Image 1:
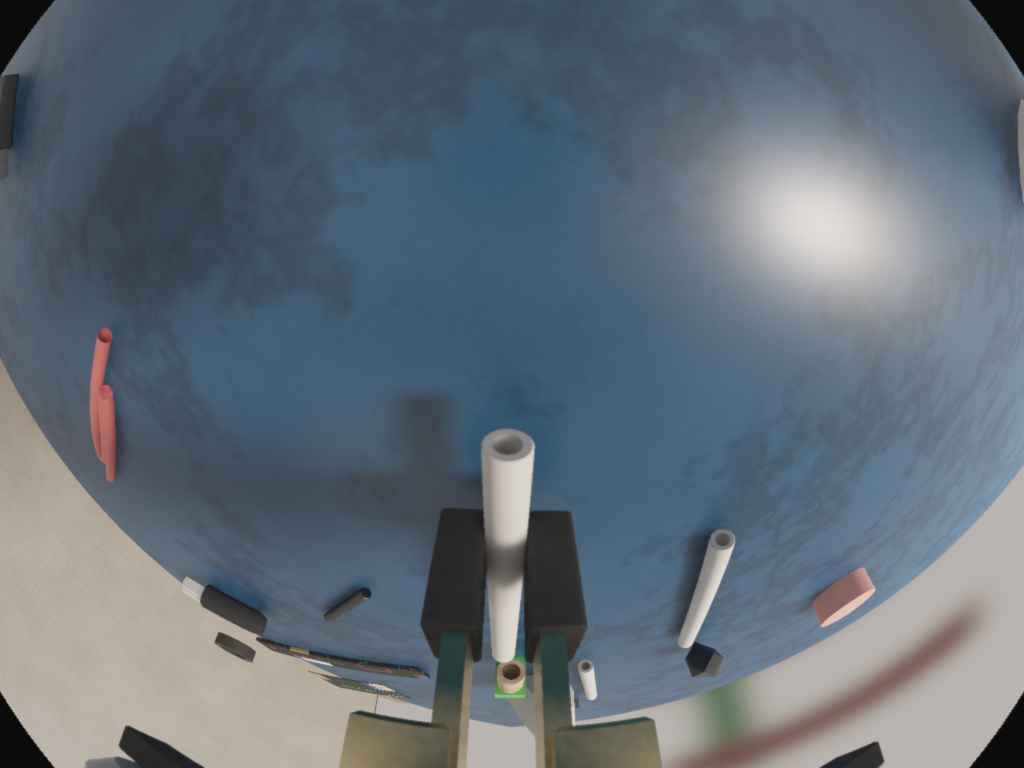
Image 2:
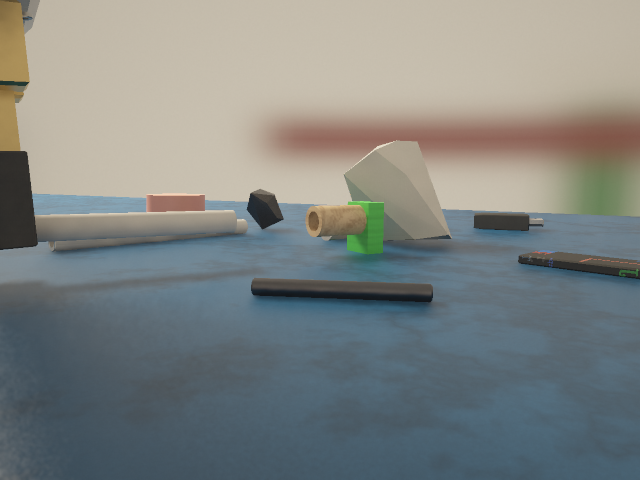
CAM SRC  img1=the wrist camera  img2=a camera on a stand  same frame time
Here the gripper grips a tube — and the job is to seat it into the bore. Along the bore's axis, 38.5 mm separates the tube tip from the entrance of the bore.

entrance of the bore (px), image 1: [511, 671]
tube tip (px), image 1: [503, 652]
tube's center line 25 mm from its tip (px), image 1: [503, 631]
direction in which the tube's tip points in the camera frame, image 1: [-0.02, 0.85, 0.52]
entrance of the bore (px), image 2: [313, 221]
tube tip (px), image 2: [232, 221]
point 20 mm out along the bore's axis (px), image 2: [271, 223]
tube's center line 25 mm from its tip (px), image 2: [167, 223]
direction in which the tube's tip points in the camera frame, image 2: [0.85, -0.05, 0.53]
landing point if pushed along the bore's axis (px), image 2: [318, 217]
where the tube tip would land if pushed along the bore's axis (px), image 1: [502, 674]

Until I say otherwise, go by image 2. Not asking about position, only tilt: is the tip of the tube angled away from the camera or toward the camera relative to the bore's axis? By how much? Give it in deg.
0°

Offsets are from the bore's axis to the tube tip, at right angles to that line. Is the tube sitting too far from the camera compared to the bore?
No

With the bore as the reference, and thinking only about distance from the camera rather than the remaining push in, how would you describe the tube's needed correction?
Further from the camera

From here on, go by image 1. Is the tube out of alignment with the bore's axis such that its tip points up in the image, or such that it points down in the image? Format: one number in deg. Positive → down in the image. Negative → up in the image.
0
